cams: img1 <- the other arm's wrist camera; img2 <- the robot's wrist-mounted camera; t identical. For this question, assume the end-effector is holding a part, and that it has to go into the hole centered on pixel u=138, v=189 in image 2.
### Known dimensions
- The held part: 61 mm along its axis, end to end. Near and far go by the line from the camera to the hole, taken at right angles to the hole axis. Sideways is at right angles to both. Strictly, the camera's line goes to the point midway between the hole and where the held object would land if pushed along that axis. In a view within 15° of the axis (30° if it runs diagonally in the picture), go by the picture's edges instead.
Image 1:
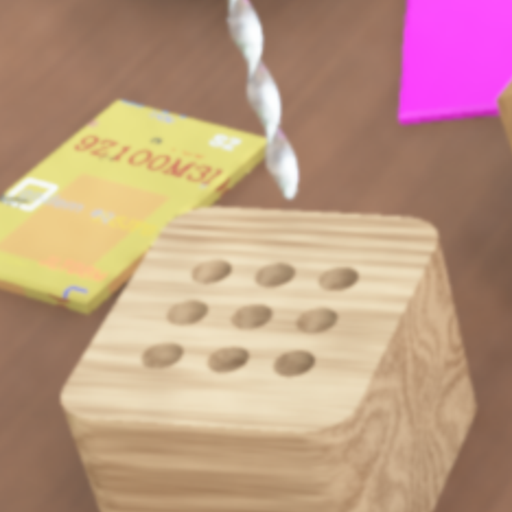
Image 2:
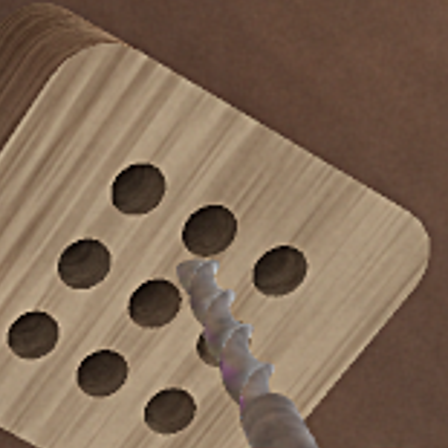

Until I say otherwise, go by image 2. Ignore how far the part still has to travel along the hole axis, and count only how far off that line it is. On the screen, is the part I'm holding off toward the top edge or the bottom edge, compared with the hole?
bottom
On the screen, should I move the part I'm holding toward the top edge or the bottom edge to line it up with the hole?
top
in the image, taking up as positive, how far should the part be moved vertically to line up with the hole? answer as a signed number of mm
+3.0 mm
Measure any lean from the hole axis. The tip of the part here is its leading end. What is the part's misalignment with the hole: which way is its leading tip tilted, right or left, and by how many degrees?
Right, 9 degrees
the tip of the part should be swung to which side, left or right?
left
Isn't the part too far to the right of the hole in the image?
Yes
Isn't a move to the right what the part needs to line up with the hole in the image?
No
